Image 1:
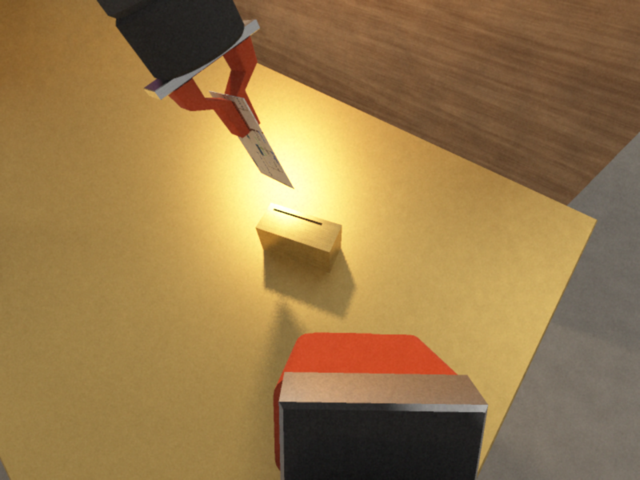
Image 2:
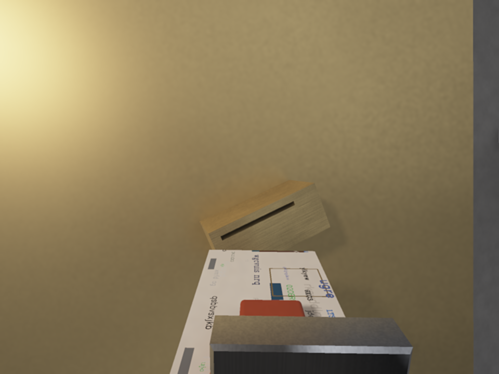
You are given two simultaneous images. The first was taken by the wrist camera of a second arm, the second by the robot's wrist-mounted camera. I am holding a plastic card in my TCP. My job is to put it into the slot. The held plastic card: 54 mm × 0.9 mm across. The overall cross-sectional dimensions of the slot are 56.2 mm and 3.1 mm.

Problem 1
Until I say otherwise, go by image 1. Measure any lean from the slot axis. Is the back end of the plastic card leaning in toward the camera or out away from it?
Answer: away
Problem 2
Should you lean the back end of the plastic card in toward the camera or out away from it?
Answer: toward
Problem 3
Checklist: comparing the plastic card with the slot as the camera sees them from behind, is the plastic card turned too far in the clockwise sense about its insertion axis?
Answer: Yes
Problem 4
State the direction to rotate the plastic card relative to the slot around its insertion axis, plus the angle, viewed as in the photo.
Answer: counterclockwise, 22°
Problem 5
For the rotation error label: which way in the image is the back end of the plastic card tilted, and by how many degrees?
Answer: Left, 17°
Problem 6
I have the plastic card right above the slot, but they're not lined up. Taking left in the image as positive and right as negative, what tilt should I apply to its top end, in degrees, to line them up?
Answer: -17°
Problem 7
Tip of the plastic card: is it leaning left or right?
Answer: Right.
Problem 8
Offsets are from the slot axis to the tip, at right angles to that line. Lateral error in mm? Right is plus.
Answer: -13.6 mm
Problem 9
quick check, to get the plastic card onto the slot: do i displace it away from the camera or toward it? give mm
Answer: toward the camera, 8.1 mm
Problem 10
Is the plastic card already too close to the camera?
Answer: No
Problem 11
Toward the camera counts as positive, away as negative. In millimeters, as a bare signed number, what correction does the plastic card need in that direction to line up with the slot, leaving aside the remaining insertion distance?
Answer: 8.1
